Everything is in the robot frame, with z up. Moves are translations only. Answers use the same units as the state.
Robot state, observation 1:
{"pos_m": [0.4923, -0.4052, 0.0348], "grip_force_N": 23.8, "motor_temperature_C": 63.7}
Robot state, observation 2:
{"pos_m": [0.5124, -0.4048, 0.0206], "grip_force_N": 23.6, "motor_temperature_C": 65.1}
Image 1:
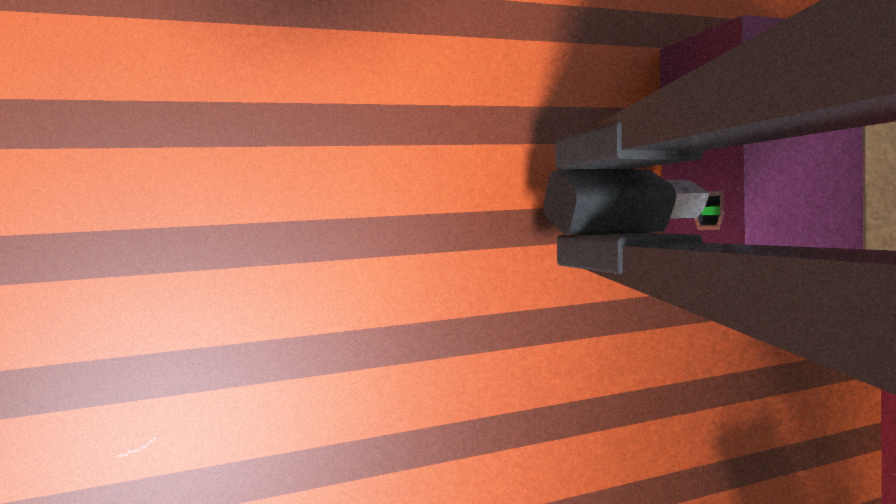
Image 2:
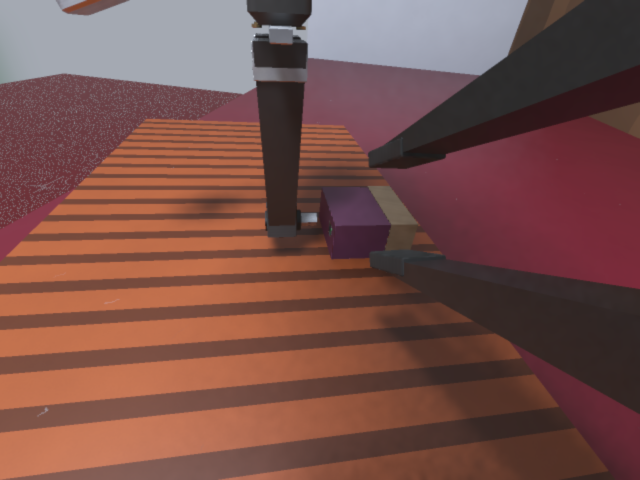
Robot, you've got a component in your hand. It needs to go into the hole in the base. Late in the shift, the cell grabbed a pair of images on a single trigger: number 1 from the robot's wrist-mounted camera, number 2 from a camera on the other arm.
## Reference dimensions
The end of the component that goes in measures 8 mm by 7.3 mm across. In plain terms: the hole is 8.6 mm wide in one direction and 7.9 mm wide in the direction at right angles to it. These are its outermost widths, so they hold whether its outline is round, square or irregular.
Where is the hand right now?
[0.5124, -0.4048, 0.0206]
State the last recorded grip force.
23.6 N
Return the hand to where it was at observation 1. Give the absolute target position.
[0.4923, -0.4052, 0.0348]
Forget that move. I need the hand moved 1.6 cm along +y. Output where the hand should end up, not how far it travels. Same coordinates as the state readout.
[0.5124, -0.3888, 0.0206]
